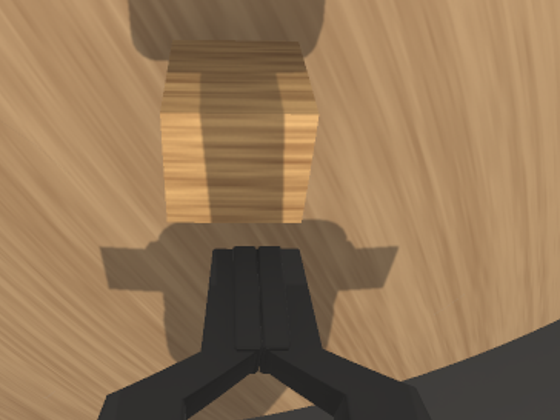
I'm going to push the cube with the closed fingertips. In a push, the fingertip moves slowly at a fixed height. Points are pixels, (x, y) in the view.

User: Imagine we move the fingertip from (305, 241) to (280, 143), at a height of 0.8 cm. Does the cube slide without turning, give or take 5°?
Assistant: No.
